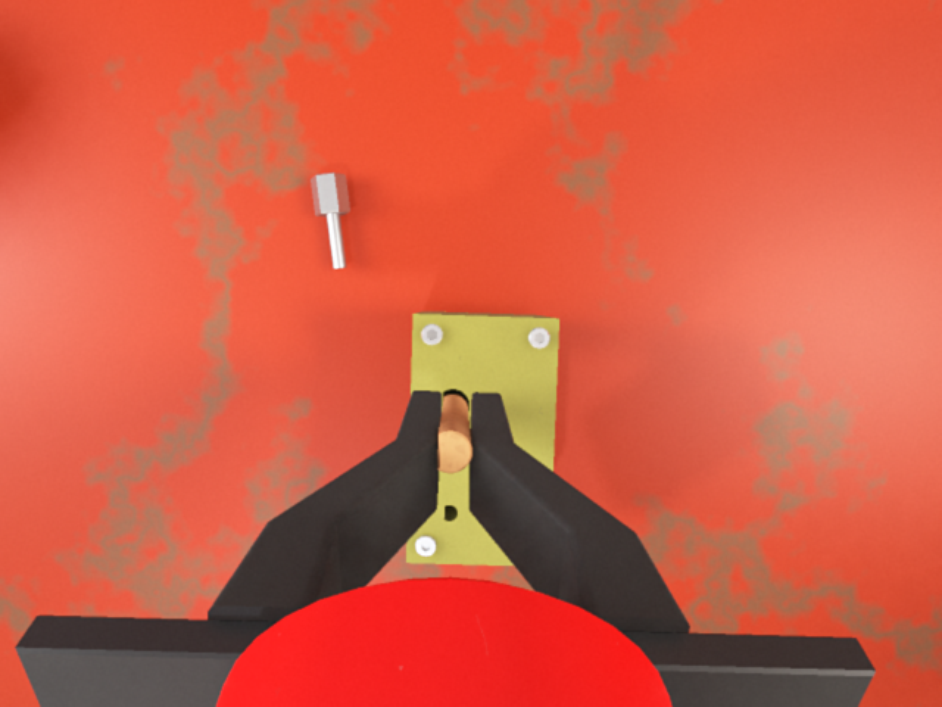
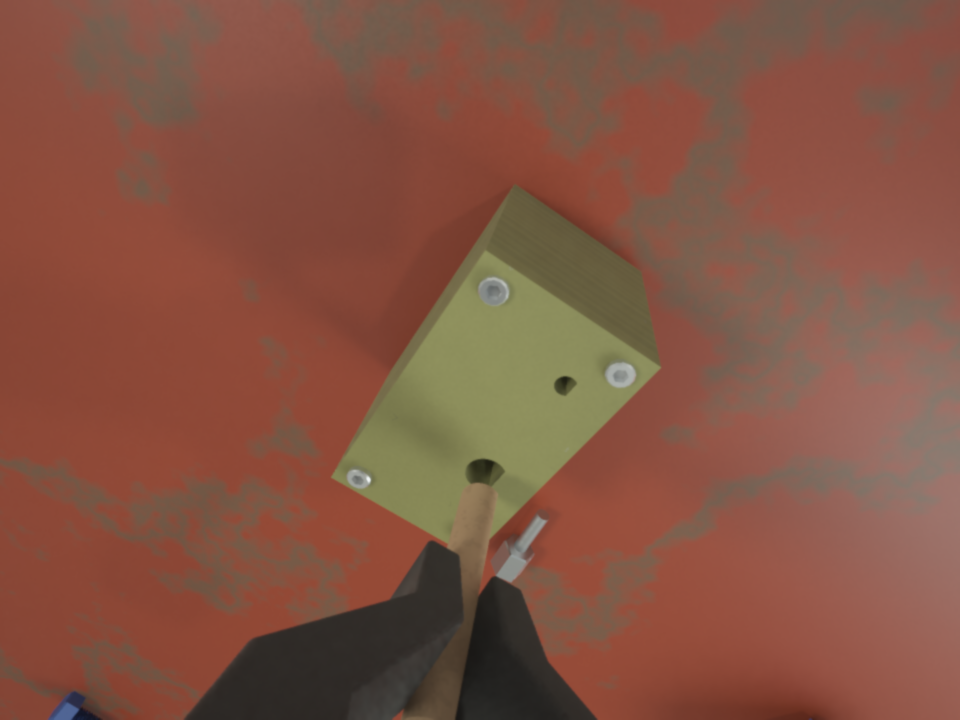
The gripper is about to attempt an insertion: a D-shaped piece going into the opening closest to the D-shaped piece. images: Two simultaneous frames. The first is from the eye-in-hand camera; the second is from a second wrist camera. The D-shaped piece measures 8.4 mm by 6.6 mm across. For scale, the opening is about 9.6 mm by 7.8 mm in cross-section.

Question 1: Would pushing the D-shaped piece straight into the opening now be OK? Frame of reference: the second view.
Yes. It's lined up and straight, so guide it straight in.
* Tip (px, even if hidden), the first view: [452, 410]
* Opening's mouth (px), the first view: [452, 405]
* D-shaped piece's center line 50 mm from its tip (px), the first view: [450, 452]
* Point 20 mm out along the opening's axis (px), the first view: [452, 418]
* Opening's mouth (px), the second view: [485, 474]
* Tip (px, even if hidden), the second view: [480, 496]
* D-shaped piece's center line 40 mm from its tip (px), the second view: [441, 669]
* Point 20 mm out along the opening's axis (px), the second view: [470, 541]
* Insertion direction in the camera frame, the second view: [0.16, -0.50, 0.85]
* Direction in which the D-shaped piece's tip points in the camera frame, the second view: [0.16, -0.50, 0.85]
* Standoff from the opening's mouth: 7.1 mm
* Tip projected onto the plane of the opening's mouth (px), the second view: [485, 474]
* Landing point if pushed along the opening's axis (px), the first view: [452, 405]
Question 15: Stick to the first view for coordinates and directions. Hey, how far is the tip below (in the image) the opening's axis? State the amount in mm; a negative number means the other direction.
0.0
